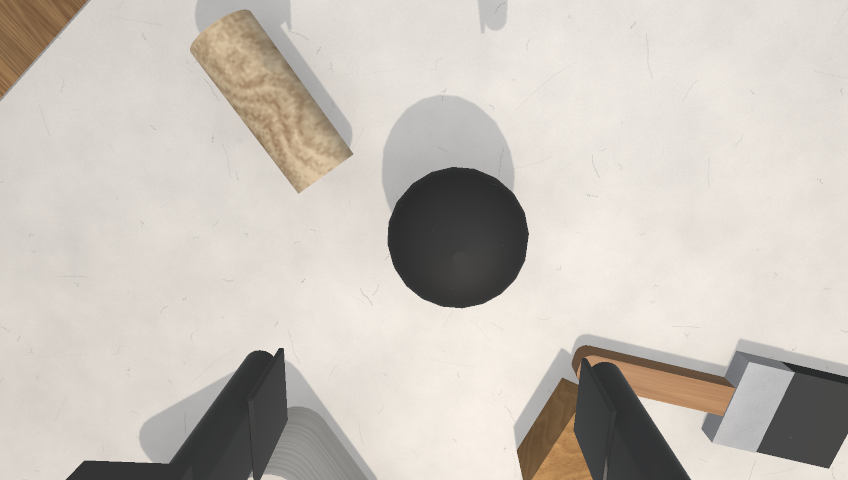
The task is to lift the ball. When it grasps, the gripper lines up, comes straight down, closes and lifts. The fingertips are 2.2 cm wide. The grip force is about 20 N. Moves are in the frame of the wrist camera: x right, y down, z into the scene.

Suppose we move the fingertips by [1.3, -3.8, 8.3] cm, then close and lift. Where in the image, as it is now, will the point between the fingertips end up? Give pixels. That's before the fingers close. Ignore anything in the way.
[457, 243]

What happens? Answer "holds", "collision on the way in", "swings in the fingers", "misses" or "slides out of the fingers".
slides out of the fingers
